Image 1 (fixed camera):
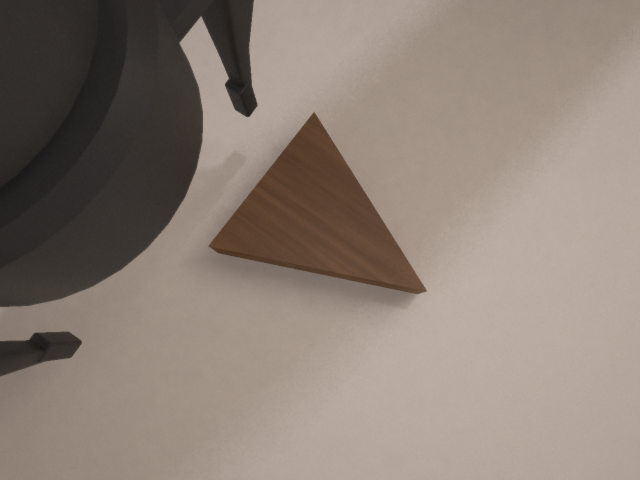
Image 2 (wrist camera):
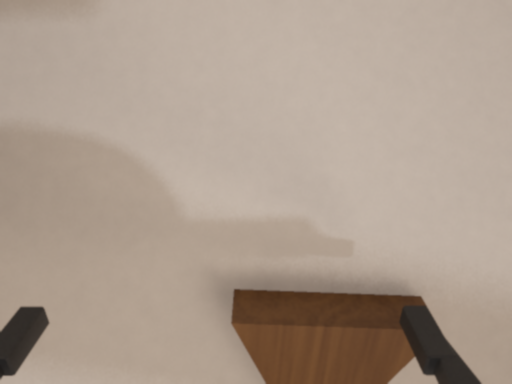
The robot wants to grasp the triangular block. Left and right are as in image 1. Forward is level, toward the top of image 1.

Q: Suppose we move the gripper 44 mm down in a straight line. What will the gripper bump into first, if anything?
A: The table
